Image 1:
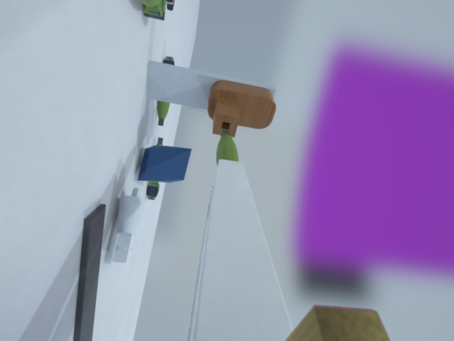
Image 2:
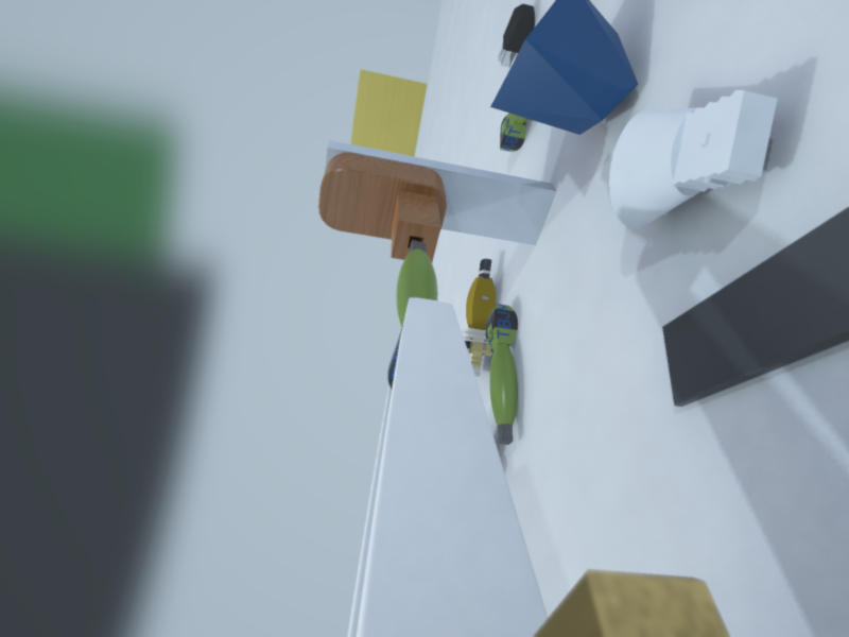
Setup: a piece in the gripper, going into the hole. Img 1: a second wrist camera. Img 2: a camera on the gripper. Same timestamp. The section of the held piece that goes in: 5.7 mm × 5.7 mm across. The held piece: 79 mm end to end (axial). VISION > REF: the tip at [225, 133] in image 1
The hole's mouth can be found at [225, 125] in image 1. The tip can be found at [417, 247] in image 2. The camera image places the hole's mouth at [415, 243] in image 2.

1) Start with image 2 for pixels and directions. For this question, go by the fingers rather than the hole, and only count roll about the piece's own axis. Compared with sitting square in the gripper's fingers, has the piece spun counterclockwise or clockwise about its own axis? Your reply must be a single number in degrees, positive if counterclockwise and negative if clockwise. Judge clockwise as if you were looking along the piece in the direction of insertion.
-5

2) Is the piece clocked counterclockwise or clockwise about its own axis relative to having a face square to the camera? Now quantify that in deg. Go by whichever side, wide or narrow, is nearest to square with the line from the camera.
16 deg clockwise

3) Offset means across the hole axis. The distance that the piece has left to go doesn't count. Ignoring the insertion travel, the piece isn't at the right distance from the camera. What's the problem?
It's too close to the camera.

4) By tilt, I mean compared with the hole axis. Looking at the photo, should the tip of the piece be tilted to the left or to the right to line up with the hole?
To the left.

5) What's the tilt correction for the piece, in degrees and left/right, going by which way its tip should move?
2° left

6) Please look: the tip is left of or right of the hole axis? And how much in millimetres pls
0.6 mm right
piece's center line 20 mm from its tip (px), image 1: [226, 148]
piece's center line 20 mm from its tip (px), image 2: [417, 274]
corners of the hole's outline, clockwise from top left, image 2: [409, 235], [424, 237], [421, 250], [407, 248]
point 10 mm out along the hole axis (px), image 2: [416, 255]
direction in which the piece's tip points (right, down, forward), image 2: [-0.01, -0.61, 0.79]
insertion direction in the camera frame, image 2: [-0.04, -0.61, 0.80]
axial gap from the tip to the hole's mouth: 7.5 mm
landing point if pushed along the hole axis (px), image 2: [416, 238]
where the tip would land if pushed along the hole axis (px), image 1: [225, 128]

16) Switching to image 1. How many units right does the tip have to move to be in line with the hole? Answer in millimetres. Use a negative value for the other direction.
0.6

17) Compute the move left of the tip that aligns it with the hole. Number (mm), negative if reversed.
-0.6
